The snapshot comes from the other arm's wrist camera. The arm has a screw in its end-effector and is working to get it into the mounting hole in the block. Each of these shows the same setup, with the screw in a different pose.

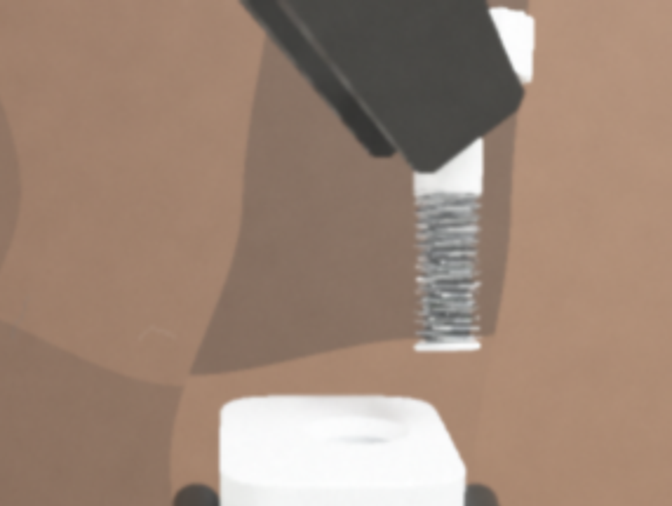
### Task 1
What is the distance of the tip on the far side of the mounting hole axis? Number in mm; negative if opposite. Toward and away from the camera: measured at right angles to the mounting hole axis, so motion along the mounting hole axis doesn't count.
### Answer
4.7

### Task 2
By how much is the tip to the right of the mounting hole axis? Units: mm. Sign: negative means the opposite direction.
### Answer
10.4

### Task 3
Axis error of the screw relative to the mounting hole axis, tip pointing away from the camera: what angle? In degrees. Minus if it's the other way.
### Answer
-12

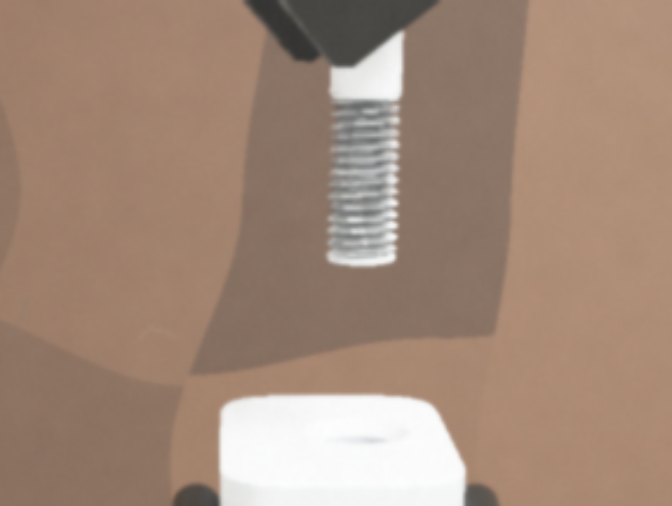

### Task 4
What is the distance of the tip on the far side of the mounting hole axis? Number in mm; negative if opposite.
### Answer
0.0

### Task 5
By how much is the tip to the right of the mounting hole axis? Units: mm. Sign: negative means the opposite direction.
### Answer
0.0

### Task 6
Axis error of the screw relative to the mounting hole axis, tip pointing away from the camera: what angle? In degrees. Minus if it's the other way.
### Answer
0

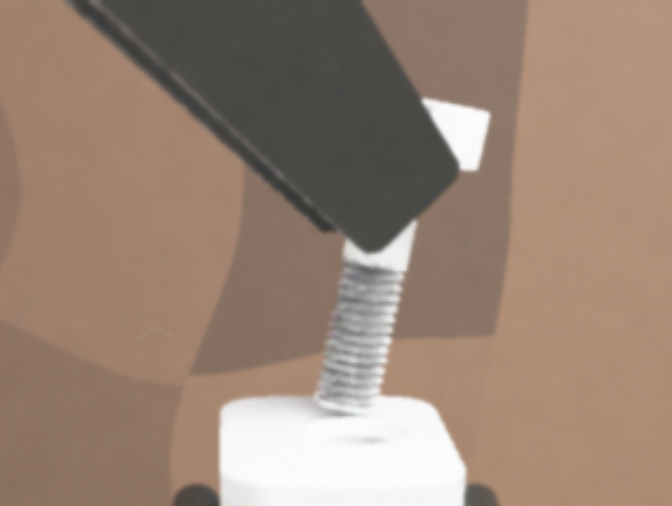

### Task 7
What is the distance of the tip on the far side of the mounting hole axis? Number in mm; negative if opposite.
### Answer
9.7

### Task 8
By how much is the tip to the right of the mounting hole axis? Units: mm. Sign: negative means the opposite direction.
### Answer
-1.5

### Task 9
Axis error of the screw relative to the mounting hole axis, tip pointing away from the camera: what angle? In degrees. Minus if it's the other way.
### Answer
-2
